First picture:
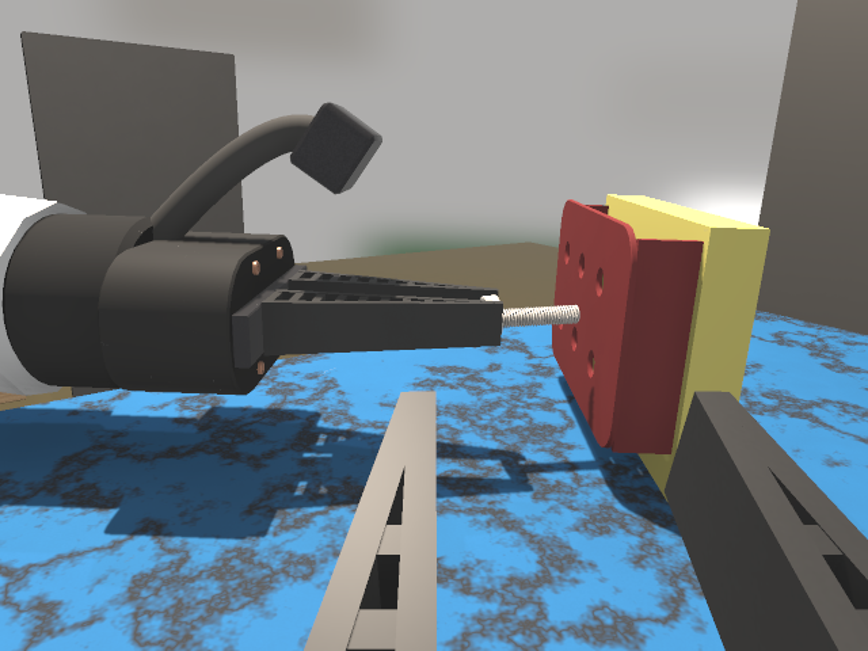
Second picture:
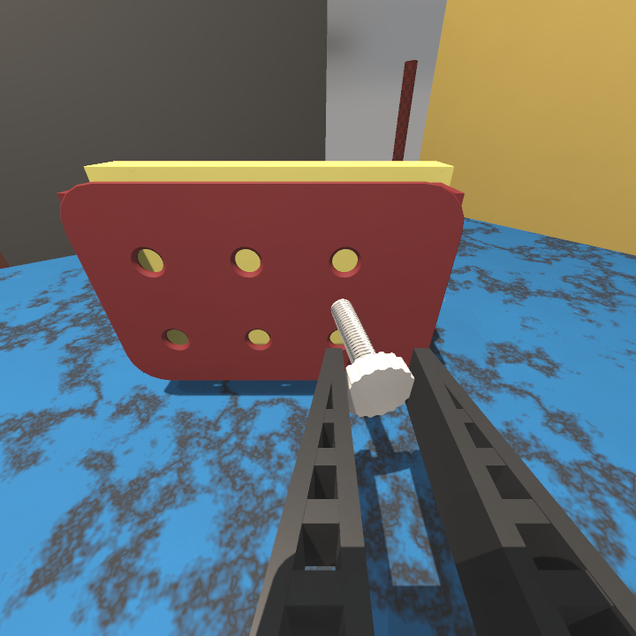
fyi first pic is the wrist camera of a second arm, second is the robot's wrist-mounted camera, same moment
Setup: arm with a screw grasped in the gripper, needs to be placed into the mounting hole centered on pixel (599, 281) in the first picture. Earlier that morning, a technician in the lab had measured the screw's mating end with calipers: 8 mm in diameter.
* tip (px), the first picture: [576, 314]
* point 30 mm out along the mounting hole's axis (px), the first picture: [526, 279]
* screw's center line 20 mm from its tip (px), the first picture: [530, 316]
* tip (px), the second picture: [341, 307]
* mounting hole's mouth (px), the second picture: [345, 262]
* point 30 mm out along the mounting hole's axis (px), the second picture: [354, 306]
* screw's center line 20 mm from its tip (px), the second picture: [357, 343]
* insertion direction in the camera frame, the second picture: [0.00, -0.56, 0.83]
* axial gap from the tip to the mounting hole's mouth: 8 mm
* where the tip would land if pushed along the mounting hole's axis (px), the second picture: [339, 297]
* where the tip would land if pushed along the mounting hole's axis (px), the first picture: [595, 314]

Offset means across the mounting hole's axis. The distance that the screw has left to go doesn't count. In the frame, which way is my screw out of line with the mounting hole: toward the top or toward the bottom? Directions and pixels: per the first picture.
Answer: bottom

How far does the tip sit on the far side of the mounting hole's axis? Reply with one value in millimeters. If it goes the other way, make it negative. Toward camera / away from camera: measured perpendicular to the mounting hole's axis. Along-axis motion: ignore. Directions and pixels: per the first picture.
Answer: 5

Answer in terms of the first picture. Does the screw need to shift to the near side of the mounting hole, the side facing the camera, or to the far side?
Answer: near

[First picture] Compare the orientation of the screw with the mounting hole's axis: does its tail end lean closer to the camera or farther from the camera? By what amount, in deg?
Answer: 10° closer

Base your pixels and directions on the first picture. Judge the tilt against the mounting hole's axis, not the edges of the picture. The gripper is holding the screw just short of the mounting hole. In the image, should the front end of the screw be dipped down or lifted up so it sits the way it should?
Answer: down

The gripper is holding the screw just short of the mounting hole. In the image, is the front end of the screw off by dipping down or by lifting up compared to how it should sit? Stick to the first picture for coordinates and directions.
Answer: up

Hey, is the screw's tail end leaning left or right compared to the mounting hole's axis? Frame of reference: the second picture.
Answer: right

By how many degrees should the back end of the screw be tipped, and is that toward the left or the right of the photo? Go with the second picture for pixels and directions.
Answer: 10°, toward the left.
